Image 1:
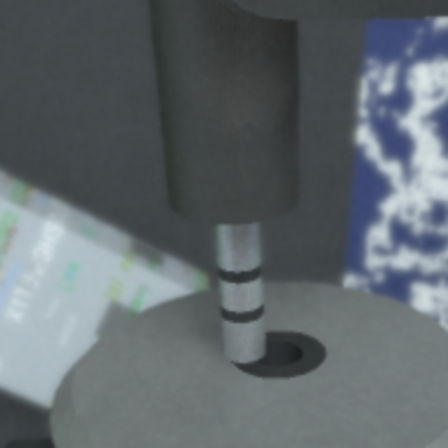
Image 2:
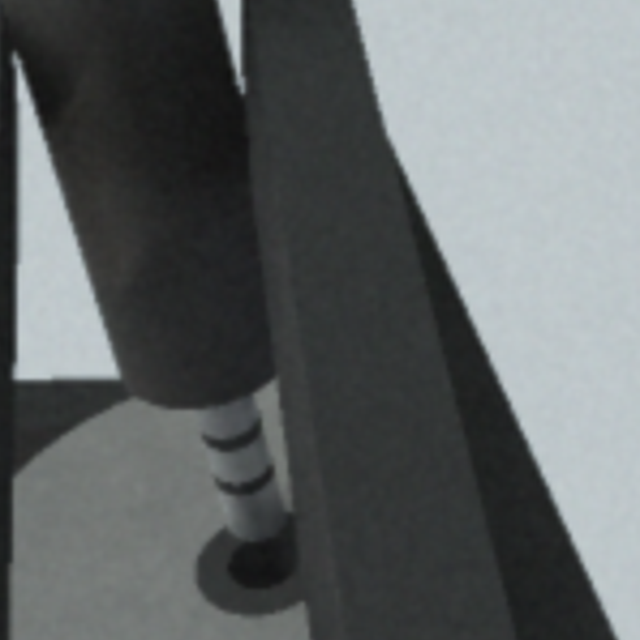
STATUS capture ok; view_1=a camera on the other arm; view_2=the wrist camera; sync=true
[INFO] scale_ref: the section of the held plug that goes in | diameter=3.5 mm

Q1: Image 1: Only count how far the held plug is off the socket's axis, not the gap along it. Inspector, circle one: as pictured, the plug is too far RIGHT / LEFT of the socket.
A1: Left

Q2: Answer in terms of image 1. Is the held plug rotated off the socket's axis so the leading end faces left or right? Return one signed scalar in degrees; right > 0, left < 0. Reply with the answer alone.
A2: 0

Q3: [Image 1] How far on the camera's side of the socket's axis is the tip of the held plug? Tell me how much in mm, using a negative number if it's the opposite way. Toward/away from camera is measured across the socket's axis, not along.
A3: 0.6
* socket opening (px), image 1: [278, 354]
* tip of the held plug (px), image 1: [245, 357]
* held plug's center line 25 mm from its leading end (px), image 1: [226, 47]
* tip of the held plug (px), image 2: [259, 525]
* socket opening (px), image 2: [263, 562]
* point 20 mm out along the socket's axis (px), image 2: [187, 297]
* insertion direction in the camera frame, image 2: [0.23, 0.81, 0.54]
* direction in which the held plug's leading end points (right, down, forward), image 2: [0.23, 0.81, 0.54]
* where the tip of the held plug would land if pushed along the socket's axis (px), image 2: [259, 527]
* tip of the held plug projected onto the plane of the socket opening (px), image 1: [245, 359]
